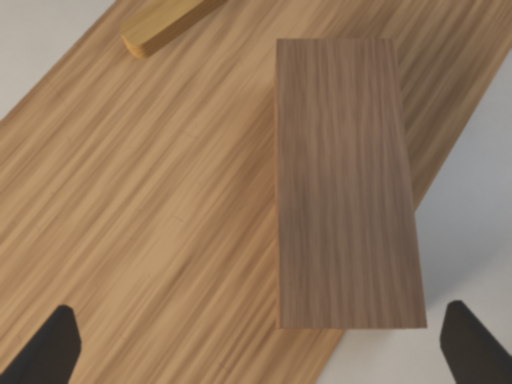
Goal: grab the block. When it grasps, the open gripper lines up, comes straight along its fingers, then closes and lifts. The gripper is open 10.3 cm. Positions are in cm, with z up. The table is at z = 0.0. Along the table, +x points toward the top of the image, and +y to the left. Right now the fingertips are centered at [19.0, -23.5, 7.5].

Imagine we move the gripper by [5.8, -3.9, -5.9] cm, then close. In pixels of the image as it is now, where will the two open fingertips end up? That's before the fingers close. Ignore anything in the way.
[232, 193] and [460, 190]

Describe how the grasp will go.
It's held firmly, and lifts cleanly.

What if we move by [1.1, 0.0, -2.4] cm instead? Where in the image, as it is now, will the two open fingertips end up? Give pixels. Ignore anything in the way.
[109, 294] and [410, 291]

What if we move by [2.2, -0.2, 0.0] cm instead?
[95, 248] and [441, 243]
